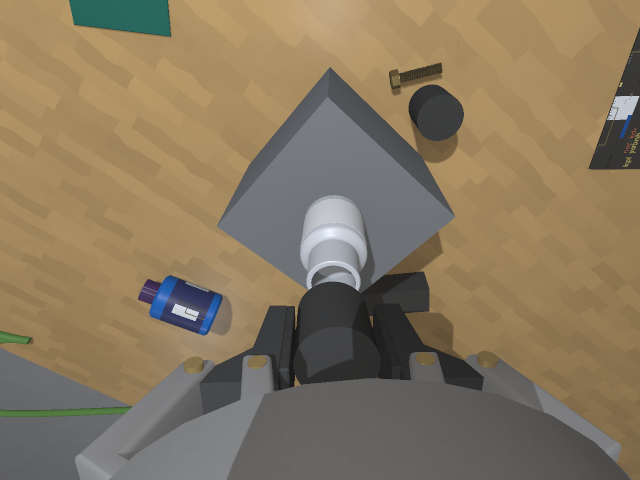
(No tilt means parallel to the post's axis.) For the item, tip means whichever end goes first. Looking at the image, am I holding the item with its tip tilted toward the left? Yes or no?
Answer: Yes
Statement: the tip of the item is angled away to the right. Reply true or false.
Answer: false
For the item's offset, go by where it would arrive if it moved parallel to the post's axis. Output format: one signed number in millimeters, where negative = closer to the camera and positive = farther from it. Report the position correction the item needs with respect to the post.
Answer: -6
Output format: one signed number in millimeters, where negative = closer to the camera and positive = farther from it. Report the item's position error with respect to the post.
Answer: 6
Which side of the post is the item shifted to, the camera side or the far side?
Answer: The far side, 6 mm.
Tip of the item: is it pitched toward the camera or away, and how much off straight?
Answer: Away, 13°
